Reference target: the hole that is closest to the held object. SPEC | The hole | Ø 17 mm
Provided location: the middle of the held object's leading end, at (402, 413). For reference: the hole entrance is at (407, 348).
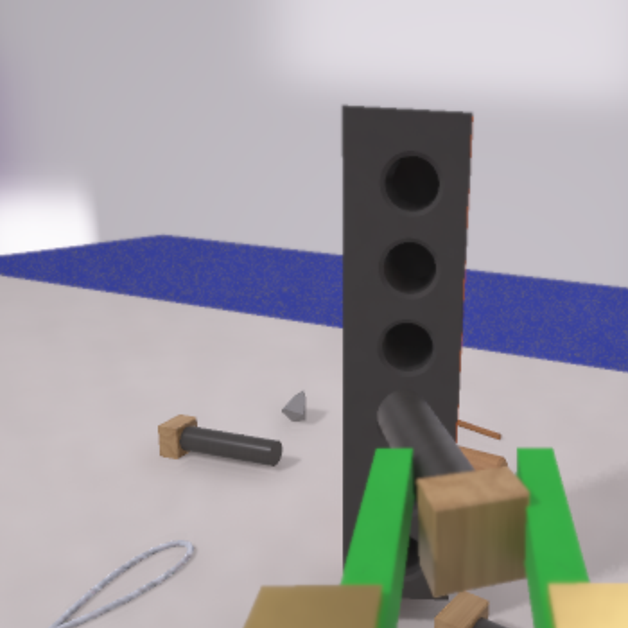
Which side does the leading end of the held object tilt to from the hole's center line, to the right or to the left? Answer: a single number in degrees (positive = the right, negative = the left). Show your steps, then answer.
Leading end at (402, 413)
50 mm back along its center line: (454, 500)
If it were straight, that would be at (382, 505)
The difference has a component of 69.3 px to the right
At about 4.82 px/mm, that's 69.3 / 4.82 = 14.4 mm
Its rear end leans asin(14.4 / 50) = 17° that way, so its leading end points to the left
Final answer: -17
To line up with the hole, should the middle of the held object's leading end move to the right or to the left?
left
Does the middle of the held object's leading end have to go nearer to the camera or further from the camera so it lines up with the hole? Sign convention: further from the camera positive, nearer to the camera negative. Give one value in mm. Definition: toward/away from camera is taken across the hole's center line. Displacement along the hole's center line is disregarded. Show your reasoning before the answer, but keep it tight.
Leading end at (402, 413), hole at (407, 348)
Gap along the axis ≈ 40.8 mm
Pushed straight in, it lands at (413, 368)
Its miss has a component of 17.7 px further from the camera
Scale that way ≈ 2.86 px/mm
Offset = 17.7 / 2.86 = 6.2 mm
Final answer: -6.2
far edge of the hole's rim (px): (401, 372)
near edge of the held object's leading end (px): (408, 389)
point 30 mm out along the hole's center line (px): (399, 377)
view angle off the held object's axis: 25°
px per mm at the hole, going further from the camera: 2.9
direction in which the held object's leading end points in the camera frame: [-0.31, -0.26, 0.91]
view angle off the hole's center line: 17°
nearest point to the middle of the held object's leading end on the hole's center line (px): (395, 390)
